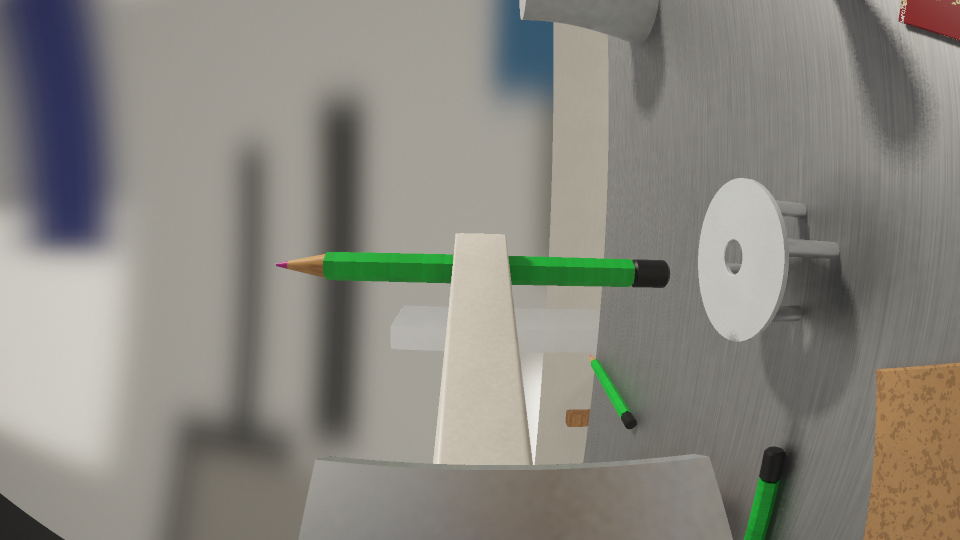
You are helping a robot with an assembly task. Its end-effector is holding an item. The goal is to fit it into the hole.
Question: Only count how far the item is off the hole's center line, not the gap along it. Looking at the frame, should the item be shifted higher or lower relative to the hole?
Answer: Higher
